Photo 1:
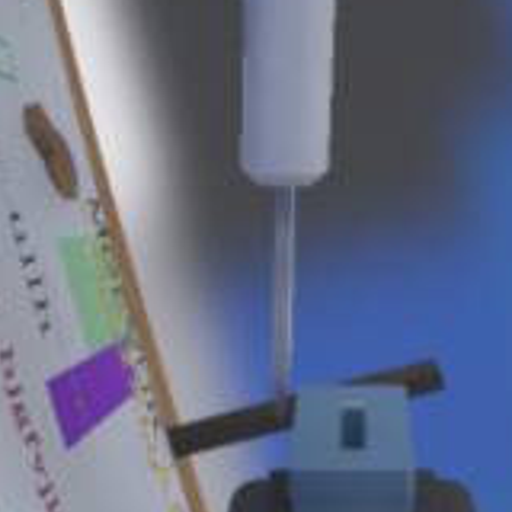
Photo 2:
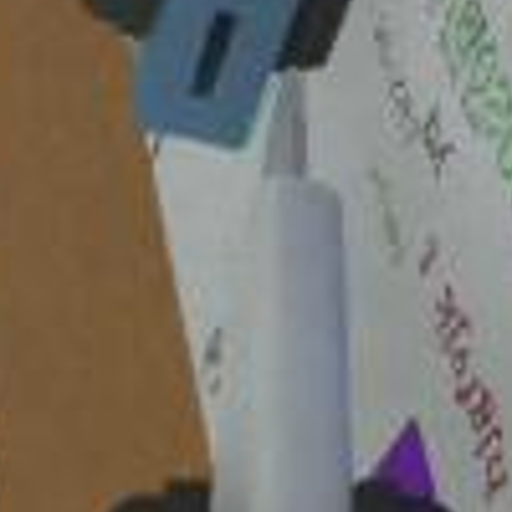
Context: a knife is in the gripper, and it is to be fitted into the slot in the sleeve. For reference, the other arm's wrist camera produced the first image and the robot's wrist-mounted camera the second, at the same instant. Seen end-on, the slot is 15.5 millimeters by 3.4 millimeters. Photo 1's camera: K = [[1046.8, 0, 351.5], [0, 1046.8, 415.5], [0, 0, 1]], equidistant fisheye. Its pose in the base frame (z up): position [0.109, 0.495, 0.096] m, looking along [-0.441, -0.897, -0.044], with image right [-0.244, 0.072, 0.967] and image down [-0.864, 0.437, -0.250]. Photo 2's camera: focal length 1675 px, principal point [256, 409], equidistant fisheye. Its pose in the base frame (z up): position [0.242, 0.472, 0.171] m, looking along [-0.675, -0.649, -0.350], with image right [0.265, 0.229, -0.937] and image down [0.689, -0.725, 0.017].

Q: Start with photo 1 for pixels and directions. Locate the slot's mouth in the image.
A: [352, 424]
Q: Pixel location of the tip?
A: [280, 413]
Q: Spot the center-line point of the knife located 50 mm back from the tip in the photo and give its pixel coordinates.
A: [288, 98]
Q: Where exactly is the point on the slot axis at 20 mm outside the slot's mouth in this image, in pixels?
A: [352, 306]
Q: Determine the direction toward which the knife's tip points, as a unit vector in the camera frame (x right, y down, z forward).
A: [-0.05, 0.90, 0.43]
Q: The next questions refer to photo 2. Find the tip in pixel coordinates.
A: [283, 85]
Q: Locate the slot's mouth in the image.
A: [213, 58]
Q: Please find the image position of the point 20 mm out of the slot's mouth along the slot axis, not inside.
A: [214, 128]
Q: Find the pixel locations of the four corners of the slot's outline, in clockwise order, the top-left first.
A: [217, 12], [239, 18], [209, 102], [188, 97]
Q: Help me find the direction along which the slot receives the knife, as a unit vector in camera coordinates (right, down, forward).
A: [-0.03, -0.67, 0.74]
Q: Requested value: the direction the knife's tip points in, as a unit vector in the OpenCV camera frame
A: [0.02, -0.67, 0.75]
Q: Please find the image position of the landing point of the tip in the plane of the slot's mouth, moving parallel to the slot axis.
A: [283, 79]
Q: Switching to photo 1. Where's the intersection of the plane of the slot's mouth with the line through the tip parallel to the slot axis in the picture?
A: [281, 422]
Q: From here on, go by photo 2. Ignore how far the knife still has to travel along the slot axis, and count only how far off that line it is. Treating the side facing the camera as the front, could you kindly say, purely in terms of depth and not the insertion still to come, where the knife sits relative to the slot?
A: Behind it
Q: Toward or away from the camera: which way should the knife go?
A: Toward the camera
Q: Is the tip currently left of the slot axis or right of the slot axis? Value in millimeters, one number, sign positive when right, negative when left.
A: 10.5
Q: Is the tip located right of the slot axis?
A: yes
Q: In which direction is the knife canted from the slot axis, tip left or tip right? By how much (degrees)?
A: right, 3°
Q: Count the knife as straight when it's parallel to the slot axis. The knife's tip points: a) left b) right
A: b
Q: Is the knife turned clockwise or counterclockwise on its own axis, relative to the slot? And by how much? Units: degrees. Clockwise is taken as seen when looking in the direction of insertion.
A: counterclockwise, 1°
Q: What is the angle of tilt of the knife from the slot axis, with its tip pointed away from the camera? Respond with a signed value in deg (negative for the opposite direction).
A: 1
